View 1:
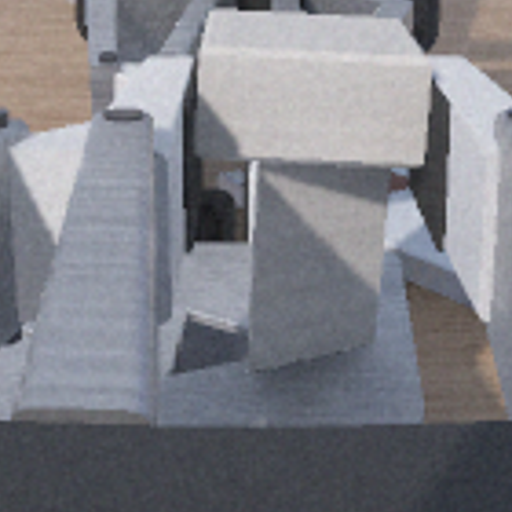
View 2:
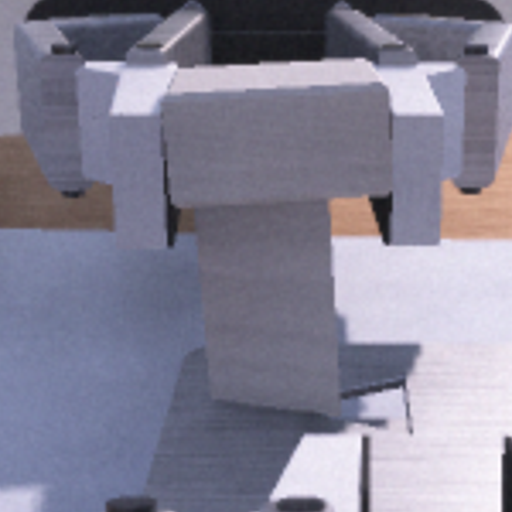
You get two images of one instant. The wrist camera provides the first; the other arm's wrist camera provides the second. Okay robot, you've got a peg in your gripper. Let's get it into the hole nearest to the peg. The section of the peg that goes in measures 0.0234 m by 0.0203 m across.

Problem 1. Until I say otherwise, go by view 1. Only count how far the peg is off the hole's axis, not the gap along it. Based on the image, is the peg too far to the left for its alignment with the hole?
No
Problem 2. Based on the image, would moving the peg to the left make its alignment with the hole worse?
No
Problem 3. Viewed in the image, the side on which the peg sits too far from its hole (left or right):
Right
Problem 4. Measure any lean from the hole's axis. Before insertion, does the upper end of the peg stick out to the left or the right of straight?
right
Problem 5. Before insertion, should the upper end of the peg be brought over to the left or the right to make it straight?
left
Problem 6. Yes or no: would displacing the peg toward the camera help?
No
